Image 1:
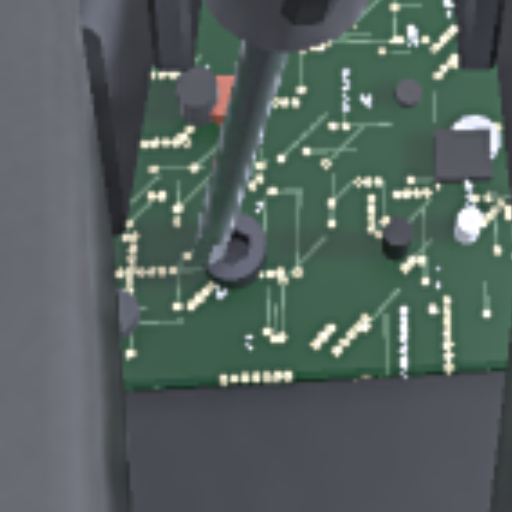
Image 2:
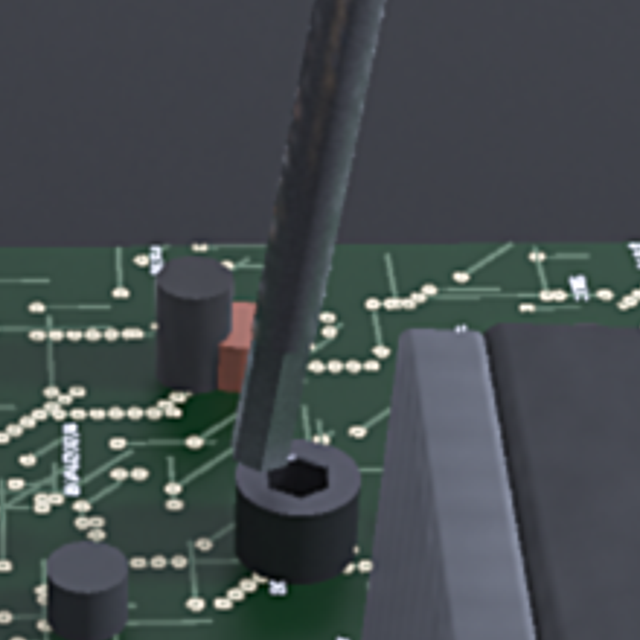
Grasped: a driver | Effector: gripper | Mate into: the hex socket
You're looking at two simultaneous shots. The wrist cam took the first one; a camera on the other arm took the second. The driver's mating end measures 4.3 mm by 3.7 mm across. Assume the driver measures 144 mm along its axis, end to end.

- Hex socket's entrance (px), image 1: (233, 245)
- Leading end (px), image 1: (209, 248)
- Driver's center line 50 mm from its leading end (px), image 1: (245, 119)
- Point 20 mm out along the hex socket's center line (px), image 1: (225, 203)
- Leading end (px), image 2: (258, 456)
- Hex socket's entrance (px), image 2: (298, 476)
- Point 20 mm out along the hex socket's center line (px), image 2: (309, 230)
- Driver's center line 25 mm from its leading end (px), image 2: (321, 140)
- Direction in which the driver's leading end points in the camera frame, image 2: [-0.20, 0.79, 0.59]
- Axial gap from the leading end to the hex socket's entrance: 2.4 mm
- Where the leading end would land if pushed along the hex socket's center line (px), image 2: (257, 485)
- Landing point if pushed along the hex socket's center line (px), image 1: (210, 253)

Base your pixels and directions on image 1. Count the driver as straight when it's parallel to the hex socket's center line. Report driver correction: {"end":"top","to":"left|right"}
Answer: {"end":"top","to":"left"}

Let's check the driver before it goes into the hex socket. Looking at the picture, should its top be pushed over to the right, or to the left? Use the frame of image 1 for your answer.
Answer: Left

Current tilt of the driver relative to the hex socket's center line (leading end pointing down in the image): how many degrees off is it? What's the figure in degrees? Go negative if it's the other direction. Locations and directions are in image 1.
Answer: 1

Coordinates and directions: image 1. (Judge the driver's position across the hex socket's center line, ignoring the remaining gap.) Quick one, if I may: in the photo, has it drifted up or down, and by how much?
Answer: Down, 1.1 mm

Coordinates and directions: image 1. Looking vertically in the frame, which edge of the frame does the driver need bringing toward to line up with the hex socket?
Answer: The top edge

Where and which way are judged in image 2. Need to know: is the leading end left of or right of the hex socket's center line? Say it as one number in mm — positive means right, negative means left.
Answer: -2.8

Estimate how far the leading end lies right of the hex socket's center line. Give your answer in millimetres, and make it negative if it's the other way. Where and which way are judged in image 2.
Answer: -2.8
